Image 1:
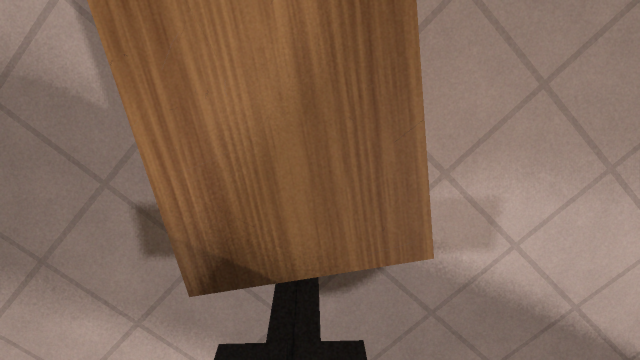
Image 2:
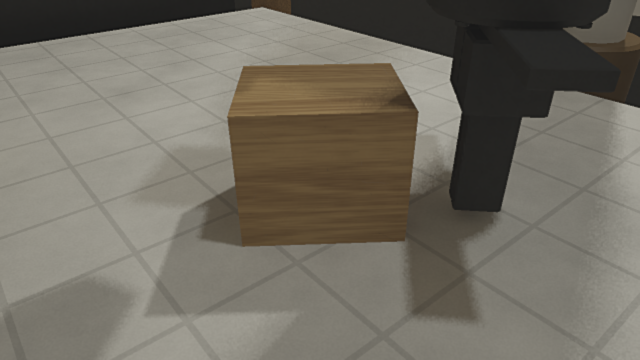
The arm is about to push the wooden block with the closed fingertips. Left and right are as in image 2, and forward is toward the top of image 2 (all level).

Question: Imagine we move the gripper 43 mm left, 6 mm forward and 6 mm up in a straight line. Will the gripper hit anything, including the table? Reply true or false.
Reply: true
